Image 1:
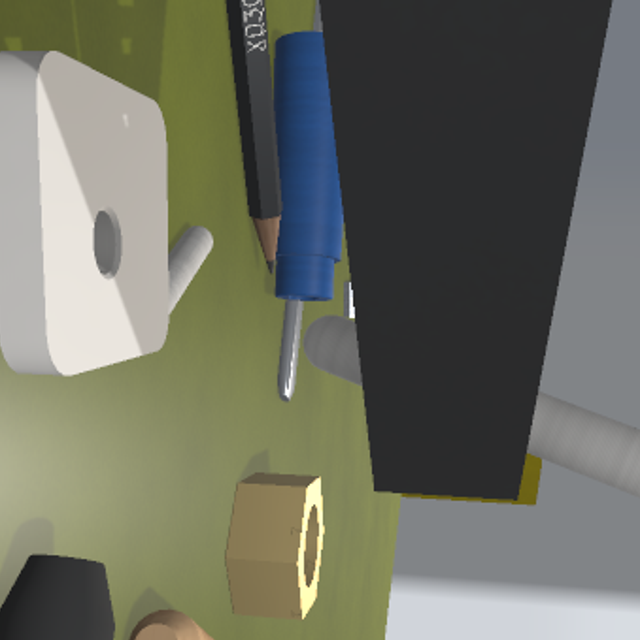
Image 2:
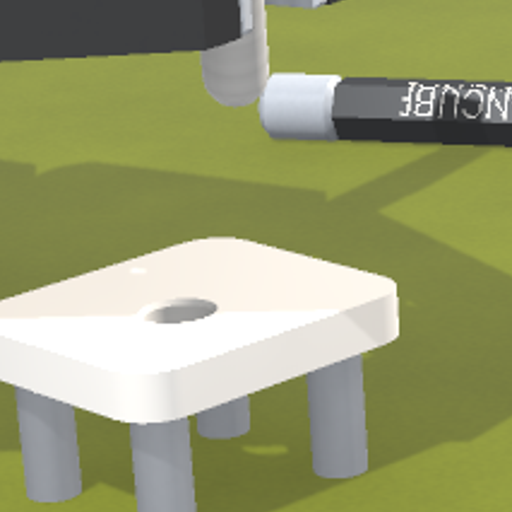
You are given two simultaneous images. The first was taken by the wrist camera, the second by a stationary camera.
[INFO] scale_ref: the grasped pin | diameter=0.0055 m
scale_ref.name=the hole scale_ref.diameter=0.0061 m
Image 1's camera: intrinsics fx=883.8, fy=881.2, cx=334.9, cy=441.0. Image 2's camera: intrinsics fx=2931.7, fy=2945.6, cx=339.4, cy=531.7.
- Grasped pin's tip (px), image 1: [307, 334]
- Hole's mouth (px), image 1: [108, 242]
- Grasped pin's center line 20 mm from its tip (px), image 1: [497, 408]
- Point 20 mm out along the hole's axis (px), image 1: [310, 247]
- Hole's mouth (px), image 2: [177, 310]
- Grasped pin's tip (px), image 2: [237, 100]
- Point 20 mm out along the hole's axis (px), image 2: [157, 85]
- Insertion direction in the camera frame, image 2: [0.06, 0.92, 0.38]
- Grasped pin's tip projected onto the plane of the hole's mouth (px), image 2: [255, 323]
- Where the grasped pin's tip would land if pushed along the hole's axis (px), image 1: [117, 326]

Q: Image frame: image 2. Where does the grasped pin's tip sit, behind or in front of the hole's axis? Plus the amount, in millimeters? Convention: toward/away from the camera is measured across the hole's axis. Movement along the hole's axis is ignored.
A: 5 mm in front

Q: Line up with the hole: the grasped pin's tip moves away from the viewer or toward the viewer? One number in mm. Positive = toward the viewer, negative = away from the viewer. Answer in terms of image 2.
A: -5

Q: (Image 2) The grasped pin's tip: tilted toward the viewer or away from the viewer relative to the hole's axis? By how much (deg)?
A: 22° away

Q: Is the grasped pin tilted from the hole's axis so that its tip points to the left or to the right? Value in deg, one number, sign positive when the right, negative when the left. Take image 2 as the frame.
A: 0

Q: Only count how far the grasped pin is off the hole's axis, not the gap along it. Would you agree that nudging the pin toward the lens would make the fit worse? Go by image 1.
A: No
